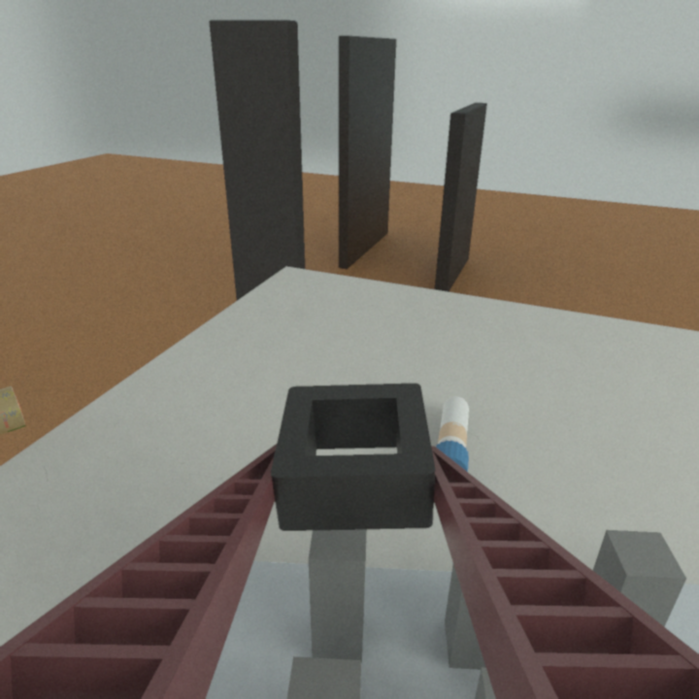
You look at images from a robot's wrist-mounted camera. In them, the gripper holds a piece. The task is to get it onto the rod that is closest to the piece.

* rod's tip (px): (338, 537)
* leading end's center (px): (356, 476)
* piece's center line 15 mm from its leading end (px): (353, 426)
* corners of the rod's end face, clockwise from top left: (314, 515), (367, 518), (365, 561), (308, 558)
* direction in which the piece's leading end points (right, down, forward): [0.04, 0.88, 0.48]
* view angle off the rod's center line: 42 deg
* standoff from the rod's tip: 18.4 mm
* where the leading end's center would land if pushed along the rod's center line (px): (355, 531)

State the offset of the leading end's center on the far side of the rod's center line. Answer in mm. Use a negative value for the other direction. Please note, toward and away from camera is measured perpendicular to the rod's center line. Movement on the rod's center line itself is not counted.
2.2

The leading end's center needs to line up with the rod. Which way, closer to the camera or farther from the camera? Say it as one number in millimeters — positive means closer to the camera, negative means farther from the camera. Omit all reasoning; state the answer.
2.2

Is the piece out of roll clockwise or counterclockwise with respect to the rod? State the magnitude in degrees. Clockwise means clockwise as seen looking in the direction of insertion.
counterclockwise, 2 deg

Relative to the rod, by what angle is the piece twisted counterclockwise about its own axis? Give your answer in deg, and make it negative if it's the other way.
2

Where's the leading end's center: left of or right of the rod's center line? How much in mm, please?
right, 4.1 mm

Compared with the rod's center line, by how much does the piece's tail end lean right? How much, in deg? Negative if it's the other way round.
-3

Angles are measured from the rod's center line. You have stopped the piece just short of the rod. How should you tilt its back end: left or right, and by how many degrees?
Right, 3°
